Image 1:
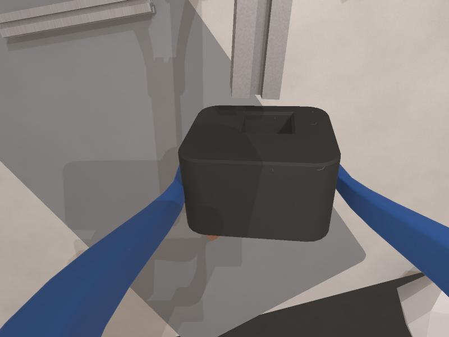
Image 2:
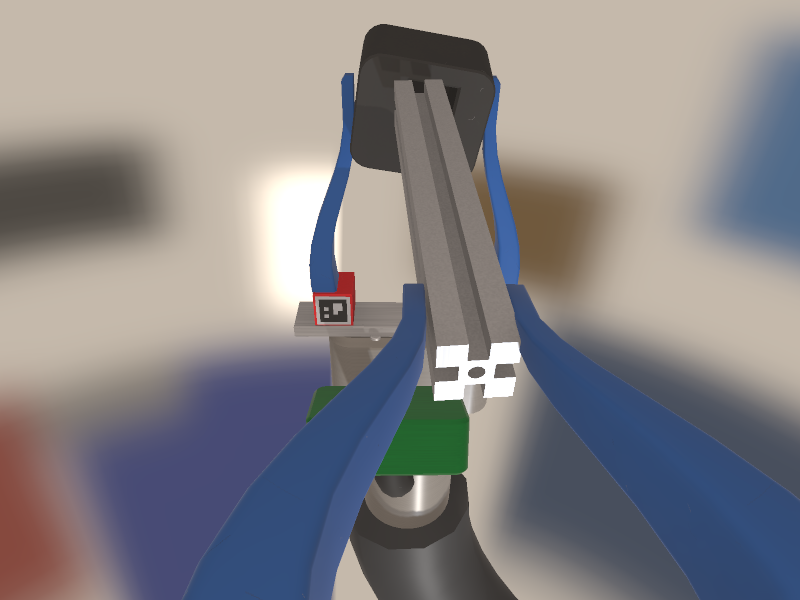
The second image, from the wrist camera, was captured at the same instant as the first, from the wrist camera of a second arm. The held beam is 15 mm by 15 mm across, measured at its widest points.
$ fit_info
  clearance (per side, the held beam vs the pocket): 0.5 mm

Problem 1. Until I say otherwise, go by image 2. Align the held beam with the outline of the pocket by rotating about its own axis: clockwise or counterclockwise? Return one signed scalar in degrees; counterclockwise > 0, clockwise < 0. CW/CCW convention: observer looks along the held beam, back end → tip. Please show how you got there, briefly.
Across its tip, its midline runs from (394, 103) to (440, 102)
Matched to the pocket, that would run from (394, 100) to (440, 106)
So it's rolled about 10° counterclockwise
=> -10

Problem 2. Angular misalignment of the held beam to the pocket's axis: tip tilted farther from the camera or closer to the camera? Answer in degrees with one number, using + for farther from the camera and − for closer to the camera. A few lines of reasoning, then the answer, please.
If it were straight, the held beam would be seen about 25° from end-on
It's seen about 25° from end-on
Its back end leans 25 - 25 = 0°
=> 0

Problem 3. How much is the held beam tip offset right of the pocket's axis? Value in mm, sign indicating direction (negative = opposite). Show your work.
Tip at (417, 103), pocket at (429, 108)
Gap along the axis ≈ 8.5 mm
Pushed straight in, it lands at (417, 91)
Its miss has a component of 11.4 px left
Scale that way ≈ 3.0 px/mm
Offset = 11.4 / 3.0 = 3.8 mm
=> -3.8

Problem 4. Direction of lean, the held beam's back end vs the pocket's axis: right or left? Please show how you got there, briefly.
Tip at (417, 103)
50 mm back along its center line: (435, 186)
If it were straight, that would be at (418, 190)
The difference has a component of 17.4 px right
At about 3.86 px/mm, that's 17.4 / 3.86 = 4.5 mm
Its back end leans asin(4.5 / 50) = 5° that way, so its tip points left
=> Right

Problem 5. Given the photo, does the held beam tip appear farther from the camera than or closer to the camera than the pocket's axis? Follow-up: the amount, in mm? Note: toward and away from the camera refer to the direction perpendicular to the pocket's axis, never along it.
5.9 mm closer

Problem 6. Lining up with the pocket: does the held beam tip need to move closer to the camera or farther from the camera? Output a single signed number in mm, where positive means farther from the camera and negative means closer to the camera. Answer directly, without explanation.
5.9
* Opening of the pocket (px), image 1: (267, 121)
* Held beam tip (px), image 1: (253, 91)
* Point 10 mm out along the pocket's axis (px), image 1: (267, 92)
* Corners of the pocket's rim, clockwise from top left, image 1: (245, 112), (291, 112), (292, 132), (240, 131)
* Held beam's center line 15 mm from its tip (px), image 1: (257, 43)
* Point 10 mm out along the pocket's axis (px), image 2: (429, 122)
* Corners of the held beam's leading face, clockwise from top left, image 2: (394, 80), (442, 79), (440, 124), (394, 126)
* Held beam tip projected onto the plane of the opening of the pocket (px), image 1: (253, 115)
